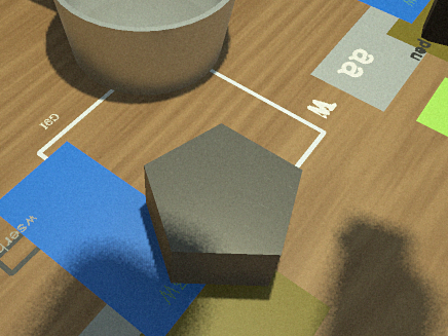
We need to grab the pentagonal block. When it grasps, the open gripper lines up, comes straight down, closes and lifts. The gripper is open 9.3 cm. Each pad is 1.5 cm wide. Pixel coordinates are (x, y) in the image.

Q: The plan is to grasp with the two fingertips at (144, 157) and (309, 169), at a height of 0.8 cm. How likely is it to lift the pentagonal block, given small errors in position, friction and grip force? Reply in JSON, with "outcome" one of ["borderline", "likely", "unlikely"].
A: {"outcome": "unlikely"}
